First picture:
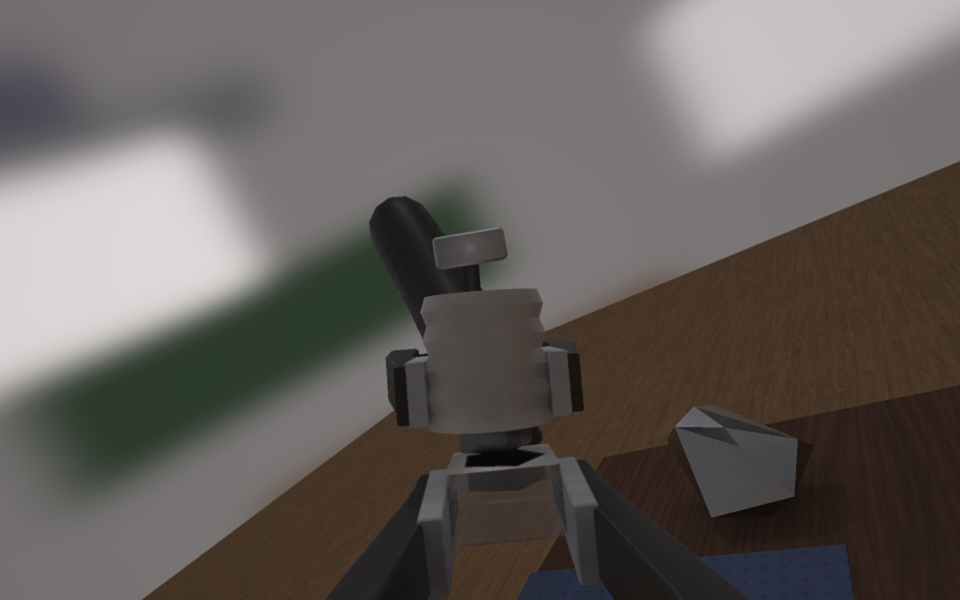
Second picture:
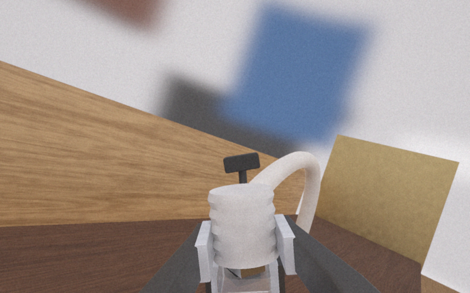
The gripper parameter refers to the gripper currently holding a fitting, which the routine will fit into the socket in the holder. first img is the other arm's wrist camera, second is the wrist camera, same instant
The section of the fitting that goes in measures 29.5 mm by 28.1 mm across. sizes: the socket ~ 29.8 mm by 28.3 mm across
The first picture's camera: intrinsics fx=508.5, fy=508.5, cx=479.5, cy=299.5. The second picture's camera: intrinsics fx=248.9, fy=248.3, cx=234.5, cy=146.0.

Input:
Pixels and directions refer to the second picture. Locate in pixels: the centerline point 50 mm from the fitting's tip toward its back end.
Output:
[241, 201]
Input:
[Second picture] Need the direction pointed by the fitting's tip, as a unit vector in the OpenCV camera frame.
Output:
[0.09, 0.99, 0.09]
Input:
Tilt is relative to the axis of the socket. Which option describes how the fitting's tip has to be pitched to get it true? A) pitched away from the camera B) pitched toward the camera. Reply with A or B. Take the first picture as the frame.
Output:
B
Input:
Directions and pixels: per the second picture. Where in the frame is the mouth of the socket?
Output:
[243, 263]
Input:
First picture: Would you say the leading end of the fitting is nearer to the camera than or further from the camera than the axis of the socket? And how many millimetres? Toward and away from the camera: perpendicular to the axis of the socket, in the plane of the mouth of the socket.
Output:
Further, 8.7 mm
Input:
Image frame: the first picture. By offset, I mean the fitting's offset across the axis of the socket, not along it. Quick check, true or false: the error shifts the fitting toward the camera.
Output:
False
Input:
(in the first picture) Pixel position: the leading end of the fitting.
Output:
[492, 445]
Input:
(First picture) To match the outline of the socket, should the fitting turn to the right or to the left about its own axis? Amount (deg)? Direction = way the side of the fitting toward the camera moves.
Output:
Left, 2.3°
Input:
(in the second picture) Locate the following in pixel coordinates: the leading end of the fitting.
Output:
[247, 266]
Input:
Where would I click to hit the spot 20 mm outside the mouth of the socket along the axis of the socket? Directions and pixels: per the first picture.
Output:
[496, 403]
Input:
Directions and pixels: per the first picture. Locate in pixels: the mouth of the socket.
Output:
[501, 457]
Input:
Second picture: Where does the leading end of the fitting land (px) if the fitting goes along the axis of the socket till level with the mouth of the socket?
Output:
[247, 270]
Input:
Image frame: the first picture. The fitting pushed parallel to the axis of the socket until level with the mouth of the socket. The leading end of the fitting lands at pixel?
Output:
[493, 453]
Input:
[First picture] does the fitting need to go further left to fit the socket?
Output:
no
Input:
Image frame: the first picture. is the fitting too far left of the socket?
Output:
yes
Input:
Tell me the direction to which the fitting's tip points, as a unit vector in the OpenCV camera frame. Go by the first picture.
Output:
[0.08, 1.00, -0.05]
